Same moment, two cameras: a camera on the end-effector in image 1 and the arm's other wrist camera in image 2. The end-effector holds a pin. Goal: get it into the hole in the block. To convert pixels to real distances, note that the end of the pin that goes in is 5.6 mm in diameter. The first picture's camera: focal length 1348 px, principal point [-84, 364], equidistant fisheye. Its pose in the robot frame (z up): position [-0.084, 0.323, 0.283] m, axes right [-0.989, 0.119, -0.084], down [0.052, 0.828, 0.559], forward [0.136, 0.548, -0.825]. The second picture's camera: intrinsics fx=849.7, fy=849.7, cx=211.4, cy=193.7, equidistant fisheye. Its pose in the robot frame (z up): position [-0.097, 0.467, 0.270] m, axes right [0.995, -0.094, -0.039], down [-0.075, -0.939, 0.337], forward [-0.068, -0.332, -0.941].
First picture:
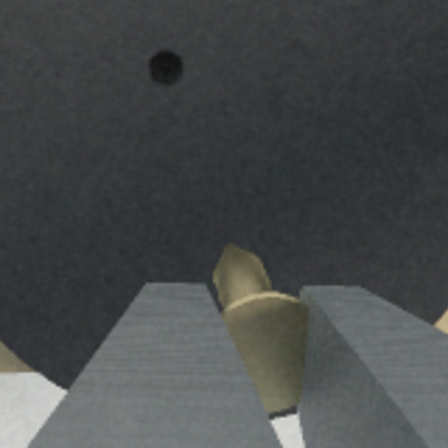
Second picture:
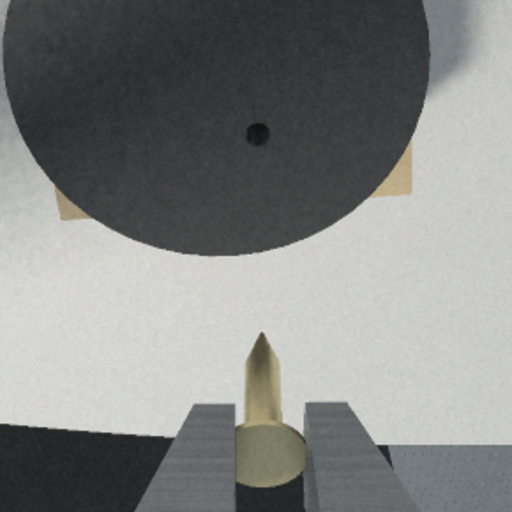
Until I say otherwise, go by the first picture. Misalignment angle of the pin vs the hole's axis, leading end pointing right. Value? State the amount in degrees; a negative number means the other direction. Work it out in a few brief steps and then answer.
Leading end at [229, 246]
20 mm back along its center line: [254, 319]
If it were straight, that would be at [251, 319]
The difference has a component of 2.9 px right
At about 9.71 px/mm, that's 2.9 / 9.71 = 0.3 mm
Its tail end leans asin(0.3 / 20) = 1° that way, so its leading end points left
Answer: -1
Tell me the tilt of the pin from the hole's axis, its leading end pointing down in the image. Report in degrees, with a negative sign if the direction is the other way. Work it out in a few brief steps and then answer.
Leading end at [229, 246]
20 mm back along its center line: [254, 319]
If it were straight, that would be at [251, 319]
The difference has a component of 0.6 px up in the image
At about 9.08 px/mm, that's 0.6 / 9.08 = 0.1 mm
Its tail end leans asin(0.1 / 20) = 0° that way
Answer: 0
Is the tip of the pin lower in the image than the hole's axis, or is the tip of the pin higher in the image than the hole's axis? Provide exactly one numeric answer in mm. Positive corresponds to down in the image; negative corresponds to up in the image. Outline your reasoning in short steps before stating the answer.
Leading end at [229, 246], hole at [165, 68]
Gap along the axis ≈ 83.2 mm
Pushed straight in, it lands at [172, 69]
Its miss has a component of 0.5 px down in the image
Scale that way ≈ 5.62 px/mm
Offset = 0.5 / 5.62 = 0.1 mm
Answer: 0.1
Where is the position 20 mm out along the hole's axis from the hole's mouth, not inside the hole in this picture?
[175, 99]
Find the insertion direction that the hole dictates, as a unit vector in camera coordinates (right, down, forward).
[0.10, -0.45, 0.89]
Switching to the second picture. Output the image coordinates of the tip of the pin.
[262, 334]
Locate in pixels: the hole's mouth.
[258, 134]
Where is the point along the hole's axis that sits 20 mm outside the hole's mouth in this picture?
[259, 168]
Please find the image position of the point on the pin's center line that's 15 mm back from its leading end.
[262, 393]
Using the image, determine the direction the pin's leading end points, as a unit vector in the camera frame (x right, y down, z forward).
[0.04, -0.46, 0.89]
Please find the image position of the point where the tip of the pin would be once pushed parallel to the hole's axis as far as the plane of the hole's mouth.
[253, 134]
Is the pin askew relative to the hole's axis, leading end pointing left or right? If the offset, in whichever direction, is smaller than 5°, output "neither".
neither
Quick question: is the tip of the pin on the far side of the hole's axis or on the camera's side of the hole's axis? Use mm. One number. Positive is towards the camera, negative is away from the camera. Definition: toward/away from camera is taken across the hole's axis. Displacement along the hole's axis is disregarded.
0.2
